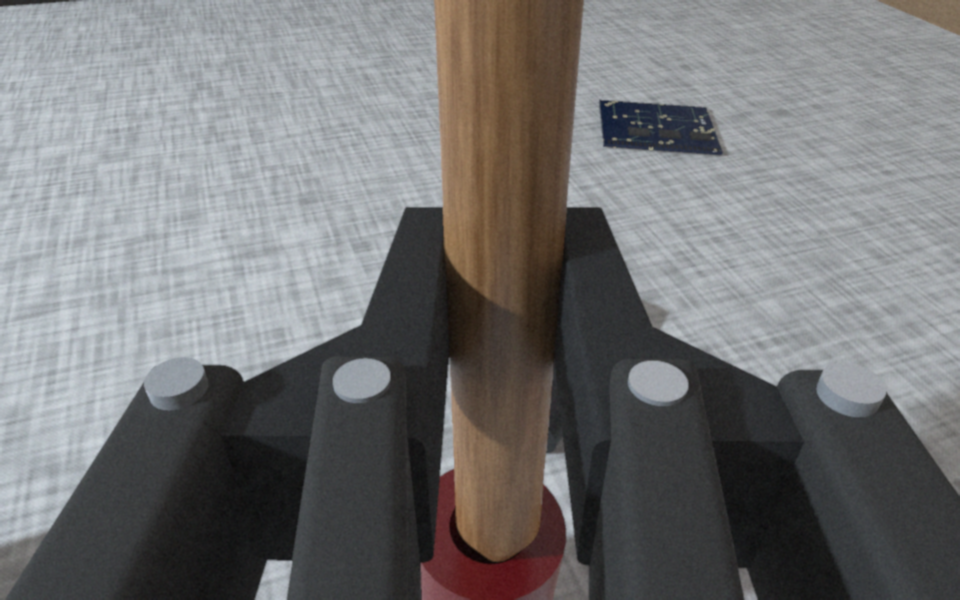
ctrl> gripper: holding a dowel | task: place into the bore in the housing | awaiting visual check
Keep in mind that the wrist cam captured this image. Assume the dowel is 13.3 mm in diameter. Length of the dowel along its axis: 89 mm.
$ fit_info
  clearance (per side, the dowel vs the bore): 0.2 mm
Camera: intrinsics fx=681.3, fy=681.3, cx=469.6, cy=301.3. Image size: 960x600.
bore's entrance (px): (489, 526)
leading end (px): (497, 545)
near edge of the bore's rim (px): (485, 564)
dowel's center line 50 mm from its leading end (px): (502, 308)
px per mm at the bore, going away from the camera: 5.3
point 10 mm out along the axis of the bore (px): (492, 492)
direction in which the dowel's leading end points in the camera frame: [0.01, 0.79, 0.61]
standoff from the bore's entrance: 0.4 mm
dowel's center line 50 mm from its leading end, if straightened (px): (521, 325)
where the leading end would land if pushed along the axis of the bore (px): (497, 547)
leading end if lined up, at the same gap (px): (489, 524)
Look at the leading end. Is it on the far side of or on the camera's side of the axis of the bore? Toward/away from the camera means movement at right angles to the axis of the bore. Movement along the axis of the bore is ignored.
camera's side
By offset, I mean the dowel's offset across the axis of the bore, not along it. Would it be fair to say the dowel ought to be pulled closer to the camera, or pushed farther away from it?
pushed
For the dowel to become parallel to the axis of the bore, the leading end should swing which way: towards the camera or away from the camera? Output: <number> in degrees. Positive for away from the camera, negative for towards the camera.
3
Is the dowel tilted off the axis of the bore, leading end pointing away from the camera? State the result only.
no
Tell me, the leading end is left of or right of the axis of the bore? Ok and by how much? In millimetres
right, 1.7 mm
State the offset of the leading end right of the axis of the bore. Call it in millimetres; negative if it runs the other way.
1.7
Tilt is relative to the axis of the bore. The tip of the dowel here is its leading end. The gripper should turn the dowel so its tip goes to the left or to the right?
So the tip goes to the left.
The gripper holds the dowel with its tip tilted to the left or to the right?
The tip is tilted to the right.
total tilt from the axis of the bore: 4 degrees
